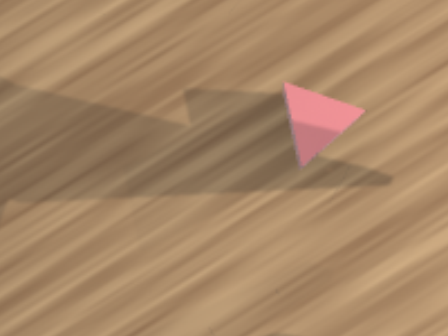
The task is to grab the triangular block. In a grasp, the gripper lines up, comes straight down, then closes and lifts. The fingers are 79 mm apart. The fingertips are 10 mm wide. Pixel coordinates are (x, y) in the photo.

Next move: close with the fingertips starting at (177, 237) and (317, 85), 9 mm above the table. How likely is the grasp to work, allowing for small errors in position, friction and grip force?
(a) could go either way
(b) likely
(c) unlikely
a
